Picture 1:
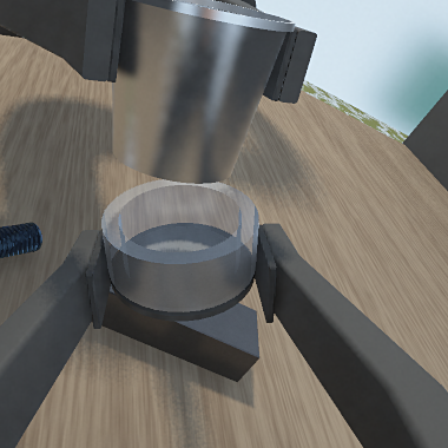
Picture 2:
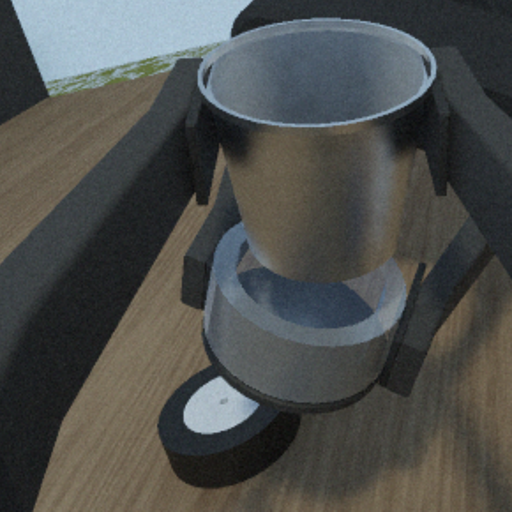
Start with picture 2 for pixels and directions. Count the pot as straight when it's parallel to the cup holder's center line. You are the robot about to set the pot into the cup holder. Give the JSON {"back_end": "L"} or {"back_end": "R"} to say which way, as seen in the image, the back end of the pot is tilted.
{"back_end": "L"}

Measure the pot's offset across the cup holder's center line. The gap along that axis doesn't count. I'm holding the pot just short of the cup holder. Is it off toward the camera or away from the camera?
It's off toward the camera.

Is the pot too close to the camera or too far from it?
Too close

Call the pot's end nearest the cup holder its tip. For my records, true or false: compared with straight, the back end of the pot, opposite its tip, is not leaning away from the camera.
True

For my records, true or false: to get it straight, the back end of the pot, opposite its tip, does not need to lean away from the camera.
False
